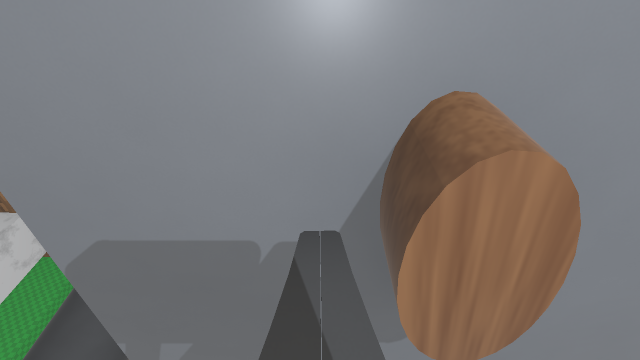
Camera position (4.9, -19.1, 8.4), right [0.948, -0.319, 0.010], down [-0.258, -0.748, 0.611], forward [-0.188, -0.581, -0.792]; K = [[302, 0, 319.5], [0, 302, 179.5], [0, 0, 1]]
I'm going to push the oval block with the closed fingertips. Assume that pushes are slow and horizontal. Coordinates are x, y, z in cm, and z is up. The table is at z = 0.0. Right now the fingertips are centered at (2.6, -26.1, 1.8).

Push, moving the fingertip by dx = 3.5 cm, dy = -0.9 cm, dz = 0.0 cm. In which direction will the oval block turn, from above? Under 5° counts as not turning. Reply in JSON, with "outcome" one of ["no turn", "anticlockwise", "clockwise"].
{"outcome": "clockwise"}

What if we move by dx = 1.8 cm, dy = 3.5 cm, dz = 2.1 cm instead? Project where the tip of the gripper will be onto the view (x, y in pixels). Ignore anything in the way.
(352, 176)

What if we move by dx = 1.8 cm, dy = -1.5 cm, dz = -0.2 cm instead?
(383, 248)

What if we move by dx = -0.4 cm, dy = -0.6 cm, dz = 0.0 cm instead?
(315, 248)
